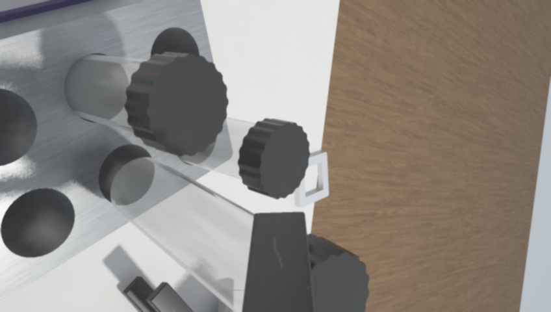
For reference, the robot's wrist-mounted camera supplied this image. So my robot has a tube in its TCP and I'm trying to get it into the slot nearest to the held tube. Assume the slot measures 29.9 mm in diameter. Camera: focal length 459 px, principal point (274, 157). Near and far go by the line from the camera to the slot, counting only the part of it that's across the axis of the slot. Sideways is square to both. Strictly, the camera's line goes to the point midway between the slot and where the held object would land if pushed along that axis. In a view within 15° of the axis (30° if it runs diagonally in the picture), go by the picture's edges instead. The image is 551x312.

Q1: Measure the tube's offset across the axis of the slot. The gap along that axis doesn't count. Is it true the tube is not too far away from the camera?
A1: Yes
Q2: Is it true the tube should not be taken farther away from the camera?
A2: No
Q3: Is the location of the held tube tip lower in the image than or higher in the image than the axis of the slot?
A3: lower
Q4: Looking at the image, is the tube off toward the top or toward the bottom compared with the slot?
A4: It's off toward the bottom of the image.
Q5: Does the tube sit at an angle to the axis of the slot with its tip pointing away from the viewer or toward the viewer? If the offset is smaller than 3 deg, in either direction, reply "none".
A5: away
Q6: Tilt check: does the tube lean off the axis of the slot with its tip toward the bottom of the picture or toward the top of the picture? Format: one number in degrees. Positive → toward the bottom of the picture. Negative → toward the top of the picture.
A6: -6.3
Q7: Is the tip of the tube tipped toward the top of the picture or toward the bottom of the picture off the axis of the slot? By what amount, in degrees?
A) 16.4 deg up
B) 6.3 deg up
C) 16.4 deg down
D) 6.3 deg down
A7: B
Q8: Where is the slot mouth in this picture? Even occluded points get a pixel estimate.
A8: (127, 175)
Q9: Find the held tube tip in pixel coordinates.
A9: (141, 187)
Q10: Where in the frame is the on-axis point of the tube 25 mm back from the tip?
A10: (168, 206)
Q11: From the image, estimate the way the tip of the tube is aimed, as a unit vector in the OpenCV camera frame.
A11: [-0.64, -0.25, 0.73]
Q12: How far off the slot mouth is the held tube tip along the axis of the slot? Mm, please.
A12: 18.9 mm
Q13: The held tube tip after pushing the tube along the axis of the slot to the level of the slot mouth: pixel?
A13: (118, 178)
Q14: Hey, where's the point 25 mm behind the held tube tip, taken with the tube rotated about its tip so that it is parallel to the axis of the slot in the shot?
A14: (176, 202)
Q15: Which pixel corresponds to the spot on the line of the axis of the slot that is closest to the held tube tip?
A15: (151, 184)
